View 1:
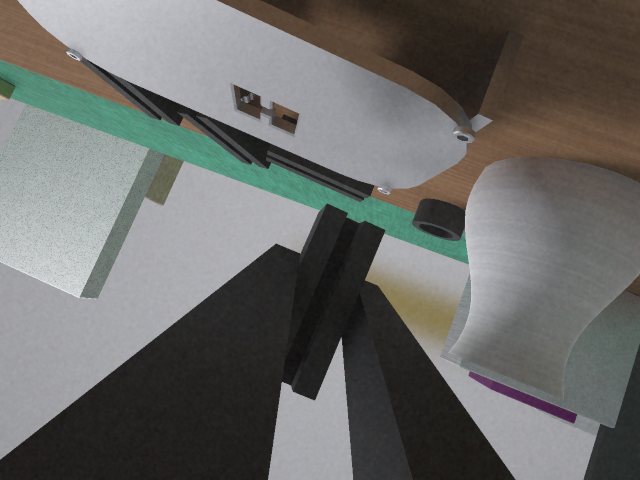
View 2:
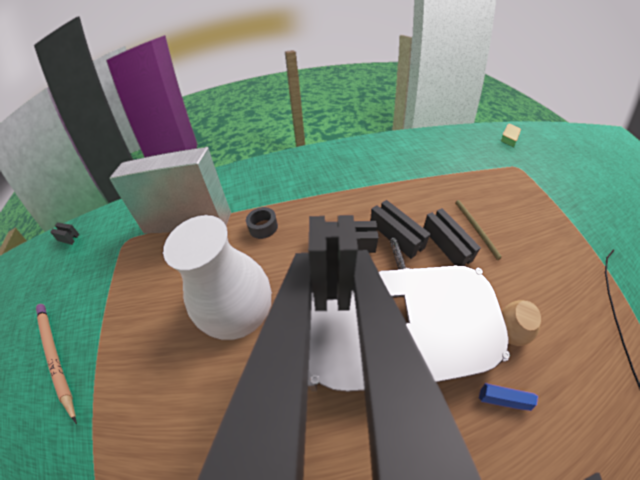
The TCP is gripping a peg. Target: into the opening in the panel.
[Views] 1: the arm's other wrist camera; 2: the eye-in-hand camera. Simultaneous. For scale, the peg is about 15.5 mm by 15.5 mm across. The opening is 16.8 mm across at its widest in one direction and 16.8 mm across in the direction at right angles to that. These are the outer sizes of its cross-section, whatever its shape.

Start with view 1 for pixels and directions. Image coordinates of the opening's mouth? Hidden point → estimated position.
(265, 112)
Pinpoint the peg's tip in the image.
(350, 220)
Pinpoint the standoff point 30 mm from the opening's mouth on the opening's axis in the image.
(217, 220)
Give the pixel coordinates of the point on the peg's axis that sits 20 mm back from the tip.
(319, 293)
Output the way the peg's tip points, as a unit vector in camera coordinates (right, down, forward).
[0.39, -0.91, 0.12]
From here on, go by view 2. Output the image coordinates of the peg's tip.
(332, 296)
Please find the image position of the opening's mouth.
(391, 309)
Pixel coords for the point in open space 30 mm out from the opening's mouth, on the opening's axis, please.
(403, 277)
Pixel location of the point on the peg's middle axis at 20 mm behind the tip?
(332, 271)
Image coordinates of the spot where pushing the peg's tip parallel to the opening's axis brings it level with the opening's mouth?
(332, 312)
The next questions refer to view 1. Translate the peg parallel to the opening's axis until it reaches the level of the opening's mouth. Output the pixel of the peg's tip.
(373, 161)
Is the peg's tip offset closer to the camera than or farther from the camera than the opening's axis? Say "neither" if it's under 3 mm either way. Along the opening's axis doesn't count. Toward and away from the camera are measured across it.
neither
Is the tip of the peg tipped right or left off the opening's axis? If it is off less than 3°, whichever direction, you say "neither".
neither
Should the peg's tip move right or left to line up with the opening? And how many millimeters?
30 mm left
